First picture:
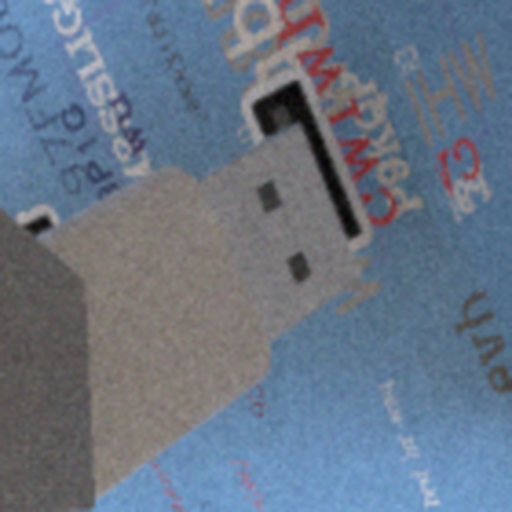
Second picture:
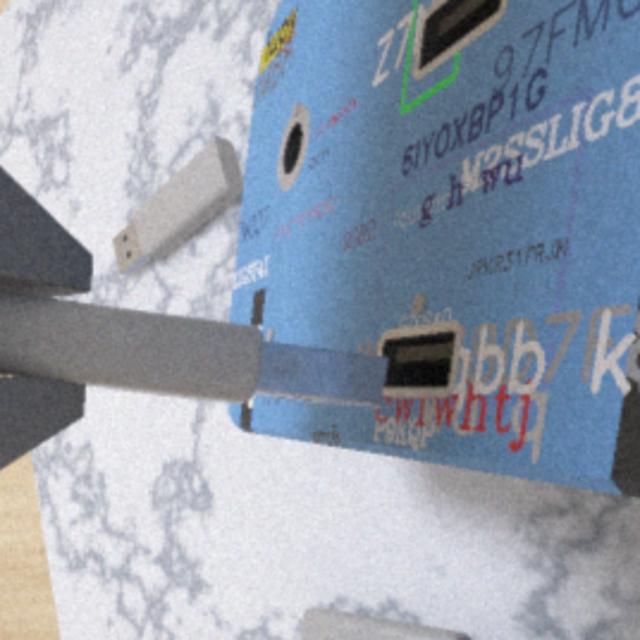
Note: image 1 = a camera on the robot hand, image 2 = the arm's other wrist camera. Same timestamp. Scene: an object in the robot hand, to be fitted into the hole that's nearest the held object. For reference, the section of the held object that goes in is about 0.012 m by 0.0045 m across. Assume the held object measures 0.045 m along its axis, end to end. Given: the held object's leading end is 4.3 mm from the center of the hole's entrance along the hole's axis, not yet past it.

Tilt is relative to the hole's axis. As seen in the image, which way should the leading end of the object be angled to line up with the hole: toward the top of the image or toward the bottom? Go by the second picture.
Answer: top
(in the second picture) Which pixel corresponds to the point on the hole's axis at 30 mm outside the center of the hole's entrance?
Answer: [97, 335]
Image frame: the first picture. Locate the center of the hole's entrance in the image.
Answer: [306, 168]
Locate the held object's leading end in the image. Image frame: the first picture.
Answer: [310, 209]
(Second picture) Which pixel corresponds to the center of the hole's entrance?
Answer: [413, 361]
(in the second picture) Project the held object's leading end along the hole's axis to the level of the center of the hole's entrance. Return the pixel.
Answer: [397, 386]
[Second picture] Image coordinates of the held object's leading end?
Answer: [354, 383]
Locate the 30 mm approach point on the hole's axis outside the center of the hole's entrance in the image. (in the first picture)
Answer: [41, 343]
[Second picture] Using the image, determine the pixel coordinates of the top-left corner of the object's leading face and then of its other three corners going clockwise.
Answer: [330, 362], [390, 357], [382, 407], [323, 404]
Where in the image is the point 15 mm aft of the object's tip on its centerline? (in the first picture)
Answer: [175, 296]
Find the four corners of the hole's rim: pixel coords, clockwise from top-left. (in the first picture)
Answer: [249, 103], [299, 76], [364, 234], [313, 253]
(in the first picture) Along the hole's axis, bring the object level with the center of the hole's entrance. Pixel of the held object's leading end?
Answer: [342, 187]
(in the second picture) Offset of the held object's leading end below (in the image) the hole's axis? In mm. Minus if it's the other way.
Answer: 2
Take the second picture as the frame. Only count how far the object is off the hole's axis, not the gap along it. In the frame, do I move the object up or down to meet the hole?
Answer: up
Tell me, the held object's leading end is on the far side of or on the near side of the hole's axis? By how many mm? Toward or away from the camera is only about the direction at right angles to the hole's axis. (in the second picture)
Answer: far side, 2 mm
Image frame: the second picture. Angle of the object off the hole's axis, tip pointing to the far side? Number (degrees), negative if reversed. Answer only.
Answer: 1
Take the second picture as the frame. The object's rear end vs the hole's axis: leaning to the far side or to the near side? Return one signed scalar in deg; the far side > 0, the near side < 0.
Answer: -1
